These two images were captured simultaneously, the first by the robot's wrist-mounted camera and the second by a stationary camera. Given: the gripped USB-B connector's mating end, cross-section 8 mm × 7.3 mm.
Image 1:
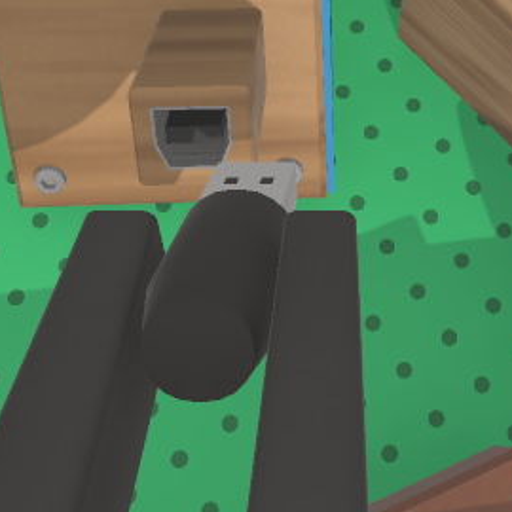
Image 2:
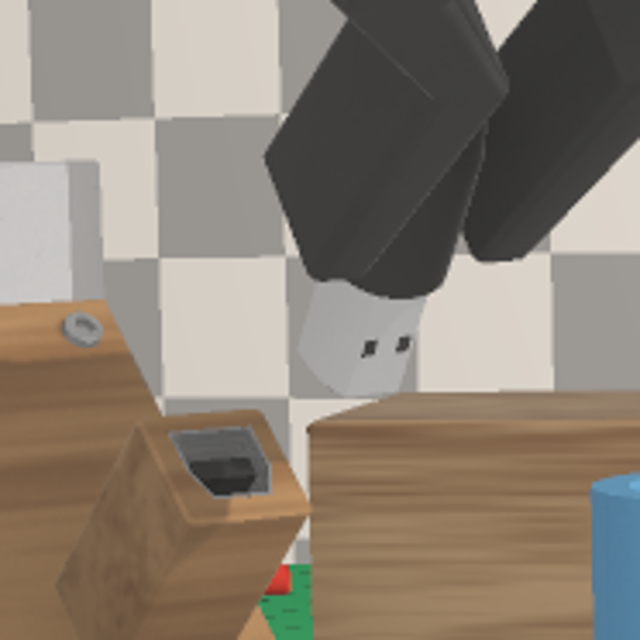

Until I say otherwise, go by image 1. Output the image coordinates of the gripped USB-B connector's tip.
(258, 194)
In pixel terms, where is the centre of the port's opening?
(192, 138)
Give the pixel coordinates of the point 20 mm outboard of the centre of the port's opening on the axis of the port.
(166, 238)
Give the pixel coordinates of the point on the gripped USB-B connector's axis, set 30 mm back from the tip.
(201, 340)
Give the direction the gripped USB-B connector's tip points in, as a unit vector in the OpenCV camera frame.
[-0.01, -0.26, 0.97]
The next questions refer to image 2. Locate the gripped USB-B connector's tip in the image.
(352, 372)
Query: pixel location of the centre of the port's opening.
(226, 462)
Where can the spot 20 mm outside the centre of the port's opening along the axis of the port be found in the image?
(306, 314)
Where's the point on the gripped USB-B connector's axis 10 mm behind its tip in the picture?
(378, 283)
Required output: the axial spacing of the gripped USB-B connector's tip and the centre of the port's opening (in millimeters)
12.0 mm
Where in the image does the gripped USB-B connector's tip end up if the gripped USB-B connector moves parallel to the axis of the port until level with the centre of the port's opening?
(304, 458)
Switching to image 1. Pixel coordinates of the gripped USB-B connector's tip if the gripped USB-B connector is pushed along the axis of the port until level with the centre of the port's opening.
(265, 138)
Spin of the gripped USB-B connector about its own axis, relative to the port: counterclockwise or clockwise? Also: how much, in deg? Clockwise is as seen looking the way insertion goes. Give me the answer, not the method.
0.0°
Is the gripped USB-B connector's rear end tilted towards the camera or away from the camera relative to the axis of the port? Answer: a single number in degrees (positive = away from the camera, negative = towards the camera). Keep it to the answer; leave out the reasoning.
-9.7
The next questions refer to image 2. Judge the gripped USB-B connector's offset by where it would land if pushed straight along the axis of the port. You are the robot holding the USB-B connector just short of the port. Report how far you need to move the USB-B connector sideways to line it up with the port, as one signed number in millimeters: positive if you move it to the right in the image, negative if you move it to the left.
-6.1 mm
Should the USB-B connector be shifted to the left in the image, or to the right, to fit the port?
It should be shifted to the left.
